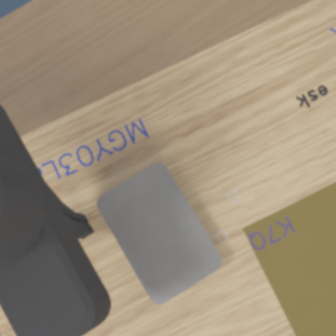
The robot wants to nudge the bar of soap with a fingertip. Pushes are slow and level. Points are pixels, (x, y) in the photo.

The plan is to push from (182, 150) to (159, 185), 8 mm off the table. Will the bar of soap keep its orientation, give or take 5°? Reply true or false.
false
